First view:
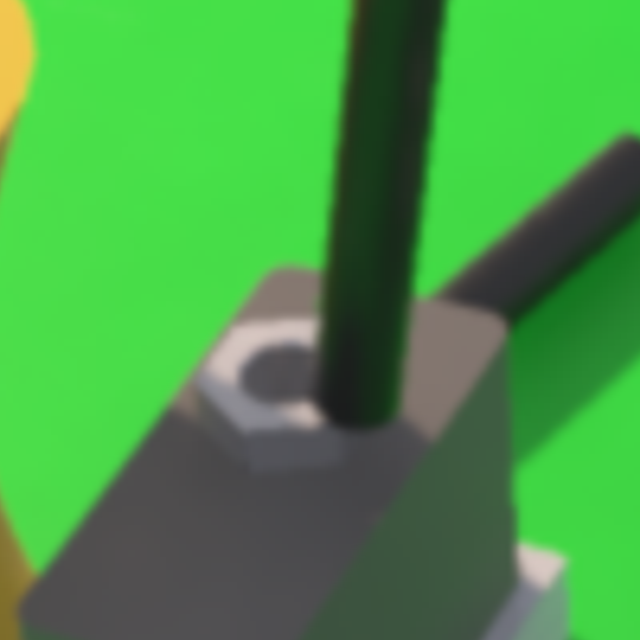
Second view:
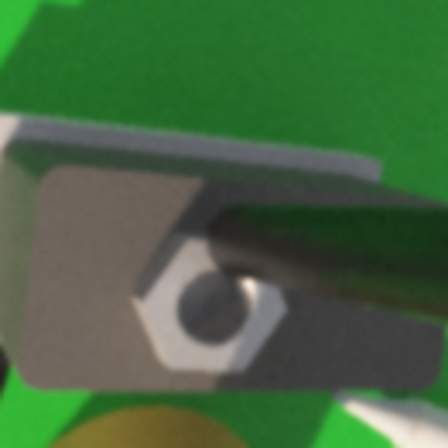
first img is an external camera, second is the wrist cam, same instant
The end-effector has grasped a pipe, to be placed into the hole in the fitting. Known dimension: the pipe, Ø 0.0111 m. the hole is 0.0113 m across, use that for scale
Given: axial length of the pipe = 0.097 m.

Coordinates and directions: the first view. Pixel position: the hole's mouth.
(286, 373)
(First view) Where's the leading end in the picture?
(355, 400)
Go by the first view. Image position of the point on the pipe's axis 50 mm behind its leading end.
(392, 66)
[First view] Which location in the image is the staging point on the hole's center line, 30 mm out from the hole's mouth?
(269, 174)
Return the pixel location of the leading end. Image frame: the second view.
(243, 240)
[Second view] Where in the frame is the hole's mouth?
(216, 306)
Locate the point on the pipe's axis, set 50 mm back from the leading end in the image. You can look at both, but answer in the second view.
(388, 257)
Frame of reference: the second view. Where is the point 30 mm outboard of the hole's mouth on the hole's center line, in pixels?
(293, 362)
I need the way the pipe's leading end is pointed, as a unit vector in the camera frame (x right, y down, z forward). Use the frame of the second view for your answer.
[-0.45, 0.00, 0.89]
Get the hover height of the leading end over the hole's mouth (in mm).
0.9 mm
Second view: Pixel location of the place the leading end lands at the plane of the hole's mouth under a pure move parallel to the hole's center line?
(241, 239)
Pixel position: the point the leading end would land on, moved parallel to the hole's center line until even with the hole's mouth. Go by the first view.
(355, 406)
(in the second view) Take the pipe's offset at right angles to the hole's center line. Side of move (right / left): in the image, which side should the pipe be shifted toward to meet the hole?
Left
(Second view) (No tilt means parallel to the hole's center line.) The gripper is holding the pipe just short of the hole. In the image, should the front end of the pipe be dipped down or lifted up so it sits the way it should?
up
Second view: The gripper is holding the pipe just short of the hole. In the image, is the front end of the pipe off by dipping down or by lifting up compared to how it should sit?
down
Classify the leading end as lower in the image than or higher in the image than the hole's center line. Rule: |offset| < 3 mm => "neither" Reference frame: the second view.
Higher
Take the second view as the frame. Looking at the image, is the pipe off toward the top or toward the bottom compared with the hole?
It's off toward the top of the image.
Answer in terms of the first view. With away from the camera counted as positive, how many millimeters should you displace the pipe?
7.0 mm
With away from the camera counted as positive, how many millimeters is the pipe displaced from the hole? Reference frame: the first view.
-7.0 mm
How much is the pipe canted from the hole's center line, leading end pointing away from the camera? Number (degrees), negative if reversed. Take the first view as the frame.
2
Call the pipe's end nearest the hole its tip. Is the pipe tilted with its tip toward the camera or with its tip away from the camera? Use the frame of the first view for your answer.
It's tilted 2° with its tip away from the camera.
